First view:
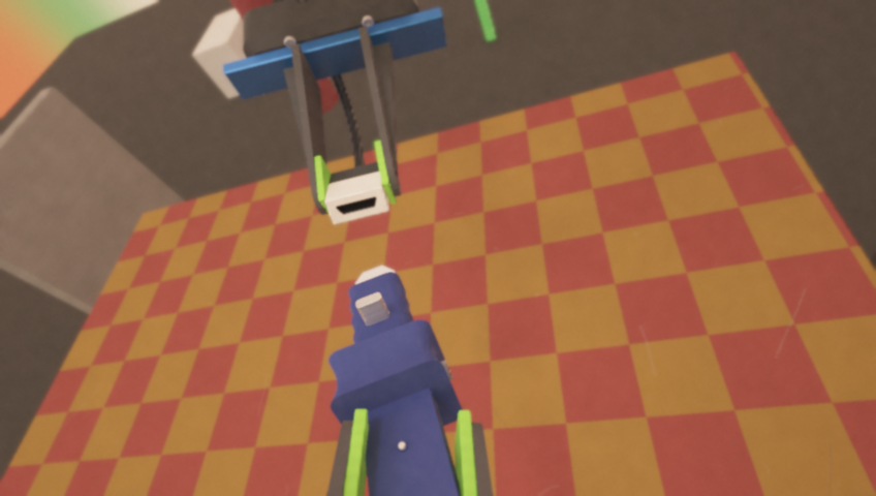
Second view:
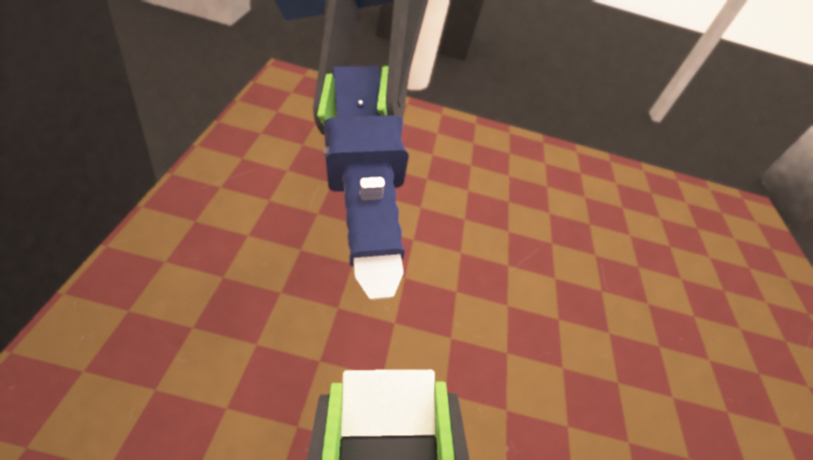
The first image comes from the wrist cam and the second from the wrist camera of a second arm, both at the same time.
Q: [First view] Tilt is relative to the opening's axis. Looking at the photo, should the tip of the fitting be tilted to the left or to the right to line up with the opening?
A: To the right.

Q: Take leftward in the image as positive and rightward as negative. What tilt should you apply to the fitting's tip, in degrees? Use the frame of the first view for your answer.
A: -6°

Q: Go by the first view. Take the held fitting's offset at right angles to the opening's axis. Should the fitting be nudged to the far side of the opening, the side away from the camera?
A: No

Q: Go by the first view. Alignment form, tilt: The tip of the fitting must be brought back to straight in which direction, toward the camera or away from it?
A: The tip must be brought back 2° toward the camera.

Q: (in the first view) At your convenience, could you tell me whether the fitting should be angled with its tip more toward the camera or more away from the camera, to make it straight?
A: Toward

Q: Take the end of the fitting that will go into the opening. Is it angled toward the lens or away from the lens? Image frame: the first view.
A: Away from the lens

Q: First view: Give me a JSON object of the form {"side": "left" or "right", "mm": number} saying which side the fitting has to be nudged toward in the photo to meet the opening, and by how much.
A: {"side": "left", "mm": 6.4}

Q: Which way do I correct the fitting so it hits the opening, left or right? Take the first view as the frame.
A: left

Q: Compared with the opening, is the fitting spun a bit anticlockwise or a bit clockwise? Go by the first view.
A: anticlockwise

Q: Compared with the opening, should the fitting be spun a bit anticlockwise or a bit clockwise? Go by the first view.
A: clockwise

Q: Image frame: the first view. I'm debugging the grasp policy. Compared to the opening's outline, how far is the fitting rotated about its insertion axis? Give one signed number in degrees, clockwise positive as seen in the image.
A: -4°
